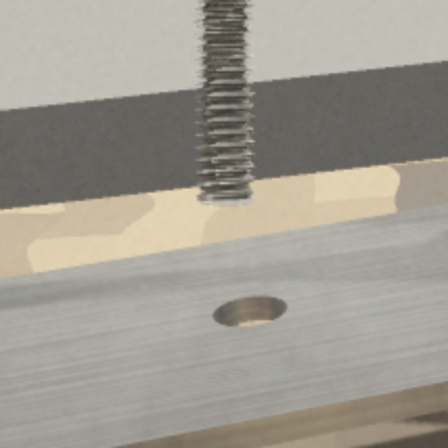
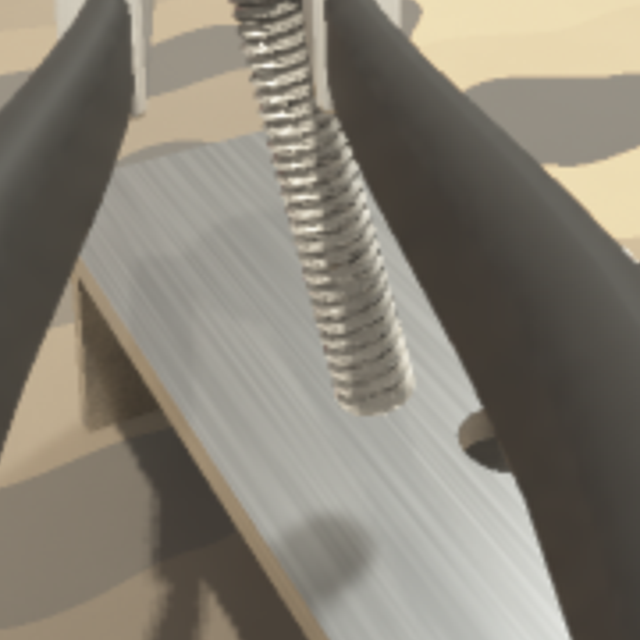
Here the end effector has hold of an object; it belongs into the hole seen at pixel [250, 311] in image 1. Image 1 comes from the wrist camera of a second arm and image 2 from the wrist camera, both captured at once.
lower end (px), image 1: (225, 202)
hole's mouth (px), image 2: (505, 439)
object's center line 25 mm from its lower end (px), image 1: (224, 12)
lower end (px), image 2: (376, 392)
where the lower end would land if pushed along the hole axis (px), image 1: (235, 271)
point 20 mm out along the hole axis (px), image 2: (502, 257)
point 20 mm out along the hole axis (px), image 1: (228, 159)
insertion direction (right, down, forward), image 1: [0.09, 0.93, 0.37]
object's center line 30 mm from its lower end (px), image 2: (297, 99)
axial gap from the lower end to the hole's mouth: 10.0 mm
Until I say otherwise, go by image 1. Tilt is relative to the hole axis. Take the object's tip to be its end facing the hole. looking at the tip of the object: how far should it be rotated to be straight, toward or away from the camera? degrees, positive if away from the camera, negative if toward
+10°
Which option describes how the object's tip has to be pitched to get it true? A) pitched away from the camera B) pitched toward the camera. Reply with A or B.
A
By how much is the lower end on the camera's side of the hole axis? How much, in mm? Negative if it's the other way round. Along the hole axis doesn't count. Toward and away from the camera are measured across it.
-14.6
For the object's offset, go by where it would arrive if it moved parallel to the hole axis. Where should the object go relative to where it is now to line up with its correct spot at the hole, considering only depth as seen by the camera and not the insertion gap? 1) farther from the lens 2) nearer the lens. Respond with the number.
2
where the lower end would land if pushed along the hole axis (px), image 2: (379, 485)
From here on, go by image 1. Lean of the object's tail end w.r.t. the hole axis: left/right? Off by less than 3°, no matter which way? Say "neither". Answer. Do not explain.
right
